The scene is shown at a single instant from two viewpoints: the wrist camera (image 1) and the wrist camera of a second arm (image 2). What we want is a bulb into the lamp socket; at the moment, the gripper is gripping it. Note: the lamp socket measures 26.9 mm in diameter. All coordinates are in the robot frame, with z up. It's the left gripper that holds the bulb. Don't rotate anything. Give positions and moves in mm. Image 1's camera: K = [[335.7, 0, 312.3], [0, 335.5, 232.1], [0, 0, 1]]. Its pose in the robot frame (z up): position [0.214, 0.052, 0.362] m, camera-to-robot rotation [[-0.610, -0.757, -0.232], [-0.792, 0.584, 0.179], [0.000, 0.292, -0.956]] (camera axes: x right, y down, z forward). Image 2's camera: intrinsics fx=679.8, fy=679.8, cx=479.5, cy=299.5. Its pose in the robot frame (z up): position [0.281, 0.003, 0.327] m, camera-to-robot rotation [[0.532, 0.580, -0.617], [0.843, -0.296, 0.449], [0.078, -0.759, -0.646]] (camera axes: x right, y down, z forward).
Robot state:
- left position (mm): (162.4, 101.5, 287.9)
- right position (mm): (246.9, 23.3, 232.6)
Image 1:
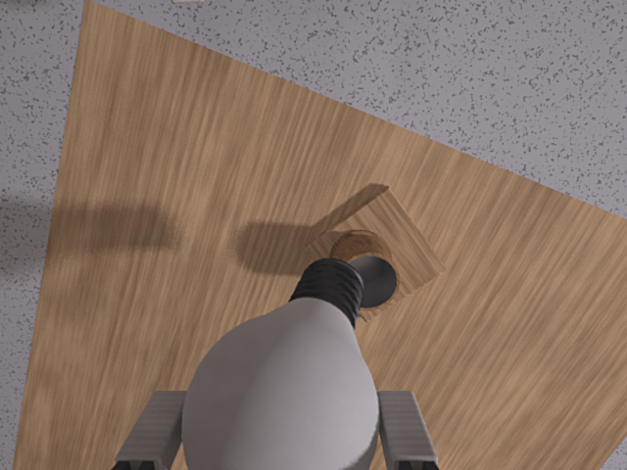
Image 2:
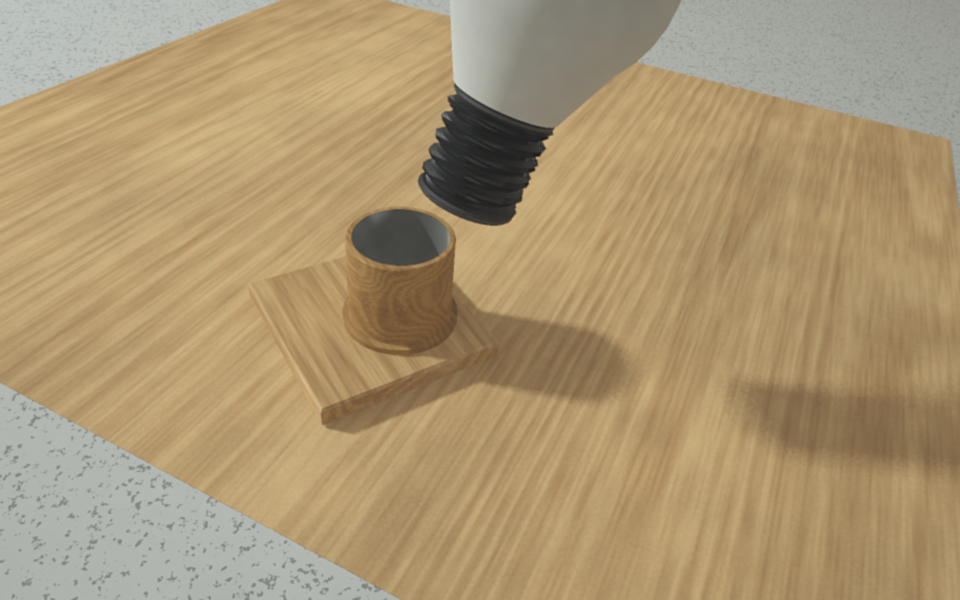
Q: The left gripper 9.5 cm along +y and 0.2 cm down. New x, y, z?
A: (162.4, 196.5, 285.9)
